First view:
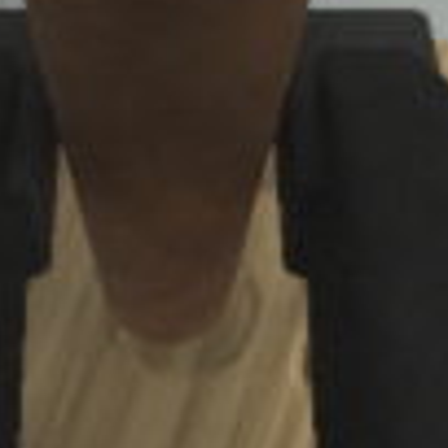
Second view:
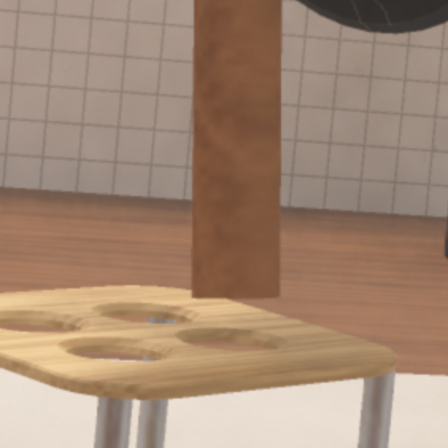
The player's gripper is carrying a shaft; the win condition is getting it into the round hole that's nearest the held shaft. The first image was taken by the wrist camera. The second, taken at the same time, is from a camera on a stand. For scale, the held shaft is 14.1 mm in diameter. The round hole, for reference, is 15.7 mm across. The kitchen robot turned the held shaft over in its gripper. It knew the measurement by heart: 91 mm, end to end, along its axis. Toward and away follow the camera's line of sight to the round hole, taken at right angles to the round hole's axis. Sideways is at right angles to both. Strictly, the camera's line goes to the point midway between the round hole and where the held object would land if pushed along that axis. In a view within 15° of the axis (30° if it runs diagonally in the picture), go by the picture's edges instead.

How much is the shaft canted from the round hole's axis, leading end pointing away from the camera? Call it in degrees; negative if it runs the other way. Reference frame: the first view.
8

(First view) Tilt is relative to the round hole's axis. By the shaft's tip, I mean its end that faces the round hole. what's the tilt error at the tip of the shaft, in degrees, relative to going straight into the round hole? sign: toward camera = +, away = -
-8°

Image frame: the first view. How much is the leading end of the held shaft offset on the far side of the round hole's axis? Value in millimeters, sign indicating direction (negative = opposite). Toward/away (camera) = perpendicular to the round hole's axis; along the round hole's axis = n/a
1

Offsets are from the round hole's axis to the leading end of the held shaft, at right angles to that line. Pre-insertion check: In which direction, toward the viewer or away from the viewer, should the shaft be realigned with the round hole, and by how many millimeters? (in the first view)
Toward the viewer, 1 mm

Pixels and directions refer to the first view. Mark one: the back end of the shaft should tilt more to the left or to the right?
left

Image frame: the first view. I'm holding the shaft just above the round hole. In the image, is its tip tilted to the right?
No
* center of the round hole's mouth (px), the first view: (181, 306)
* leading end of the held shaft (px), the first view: (166, 281)
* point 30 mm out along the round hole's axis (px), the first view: (137, 225)
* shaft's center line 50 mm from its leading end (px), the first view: (166, 141)
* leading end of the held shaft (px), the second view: (235, 297)
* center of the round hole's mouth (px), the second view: (231, 339)
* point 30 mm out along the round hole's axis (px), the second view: (248, 154)
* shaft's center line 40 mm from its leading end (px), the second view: (237, 48)
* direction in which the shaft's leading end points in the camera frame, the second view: [0.00, 1.00, -0.05]
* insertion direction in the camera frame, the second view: [-0.10, 0.99, 0.07]
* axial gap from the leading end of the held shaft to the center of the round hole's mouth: 7 mm
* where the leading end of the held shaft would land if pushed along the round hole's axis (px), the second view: (231, 340)
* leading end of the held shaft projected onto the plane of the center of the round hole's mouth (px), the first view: (175, 298)

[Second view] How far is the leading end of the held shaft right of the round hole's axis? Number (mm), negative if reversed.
0

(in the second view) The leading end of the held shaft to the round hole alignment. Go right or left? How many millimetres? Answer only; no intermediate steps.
0 mm

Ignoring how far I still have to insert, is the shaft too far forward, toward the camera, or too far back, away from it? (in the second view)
It's too far forward.

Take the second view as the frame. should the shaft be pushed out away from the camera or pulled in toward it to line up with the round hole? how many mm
pushed out away from the camera, 1 mm
